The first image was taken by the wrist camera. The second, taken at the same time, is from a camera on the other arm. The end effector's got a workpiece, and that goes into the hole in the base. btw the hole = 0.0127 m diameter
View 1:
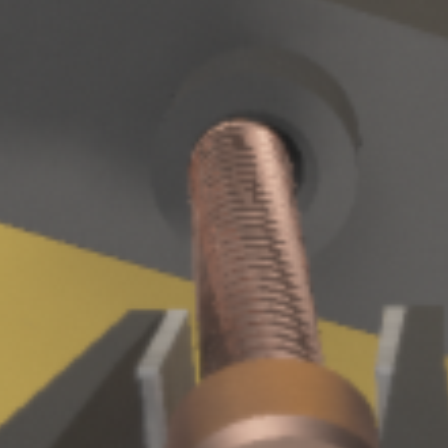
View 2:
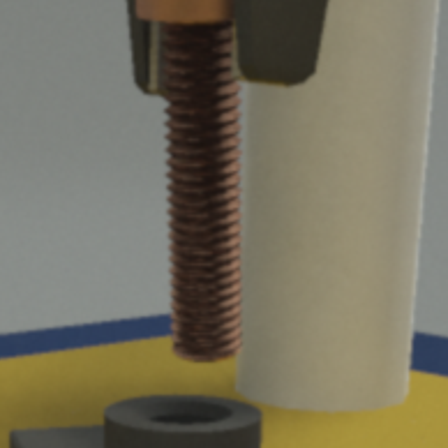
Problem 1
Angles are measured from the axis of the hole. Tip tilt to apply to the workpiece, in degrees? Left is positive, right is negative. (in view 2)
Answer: +2.4°
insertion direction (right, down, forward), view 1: [-0.07, -0.36, 0.93]
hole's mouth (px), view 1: [253, 174]
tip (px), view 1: [239, 163]
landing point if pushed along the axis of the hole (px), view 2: [205, 407]
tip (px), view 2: [206, 350]
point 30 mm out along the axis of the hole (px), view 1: [228, 270]

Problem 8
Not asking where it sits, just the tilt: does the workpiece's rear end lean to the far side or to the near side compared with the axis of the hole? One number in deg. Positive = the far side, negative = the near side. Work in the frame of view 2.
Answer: -11.4

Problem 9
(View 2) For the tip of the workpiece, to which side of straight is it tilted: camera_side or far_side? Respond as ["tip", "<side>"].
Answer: ["tip", "far_side"]
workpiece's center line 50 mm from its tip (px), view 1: [269, 428]
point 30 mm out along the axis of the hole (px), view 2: [186, 227]
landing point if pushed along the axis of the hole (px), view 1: [246, 137]
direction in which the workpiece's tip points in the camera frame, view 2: [0.05, 0.88, 0.48]
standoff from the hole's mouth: 9.9 mm

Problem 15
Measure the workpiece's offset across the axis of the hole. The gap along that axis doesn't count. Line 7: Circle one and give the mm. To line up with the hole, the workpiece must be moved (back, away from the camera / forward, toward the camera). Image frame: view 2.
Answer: Forward, toward the camera, 3.3 mm

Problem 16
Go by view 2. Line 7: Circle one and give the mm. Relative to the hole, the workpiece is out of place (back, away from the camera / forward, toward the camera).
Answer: Back, away from the camera, 3.3 mm
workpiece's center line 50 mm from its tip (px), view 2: [201, 29]
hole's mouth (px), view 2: [182, 411]

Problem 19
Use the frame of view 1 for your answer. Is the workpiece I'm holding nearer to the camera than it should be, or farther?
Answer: It's nearer than it should be.

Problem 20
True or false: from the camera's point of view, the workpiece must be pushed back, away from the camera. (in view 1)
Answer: True
